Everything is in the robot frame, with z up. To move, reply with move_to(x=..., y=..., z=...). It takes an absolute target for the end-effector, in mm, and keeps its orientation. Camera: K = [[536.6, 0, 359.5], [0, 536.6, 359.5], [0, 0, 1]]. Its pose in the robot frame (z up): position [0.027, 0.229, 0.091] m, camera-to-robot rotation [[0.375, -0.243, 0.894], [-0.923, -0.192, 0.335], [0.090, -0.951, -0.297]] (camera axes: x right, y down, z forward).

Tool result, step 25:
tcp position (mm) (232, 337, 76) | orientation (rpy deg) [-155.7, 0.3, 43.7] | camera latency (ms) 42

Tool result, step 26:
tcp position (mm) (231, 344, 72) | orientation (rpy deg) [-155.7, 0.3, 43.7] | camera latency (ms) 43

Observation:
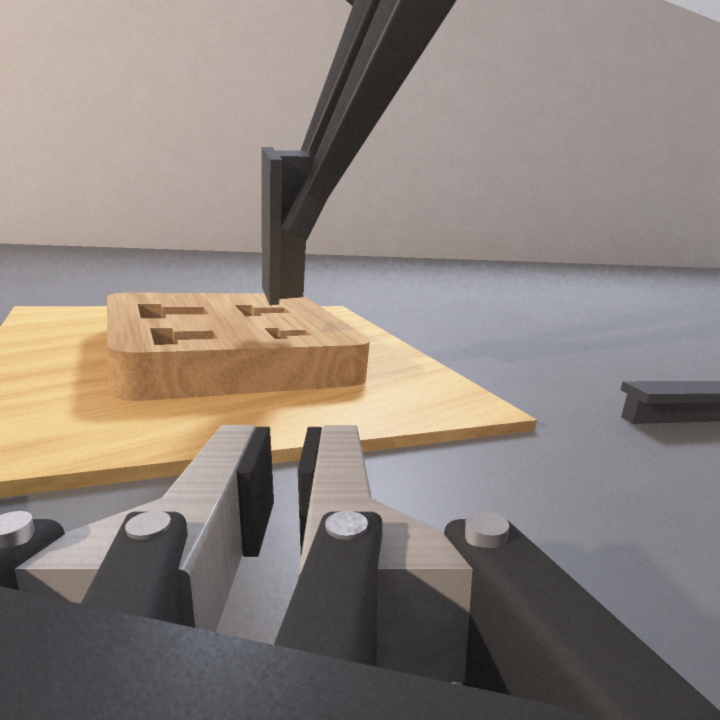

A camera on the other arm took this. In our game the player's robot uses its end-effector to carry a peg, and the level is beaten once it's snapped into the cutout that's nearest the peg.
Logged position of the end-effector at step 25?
(232, 337, 76)
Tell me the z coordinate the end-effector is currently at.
72
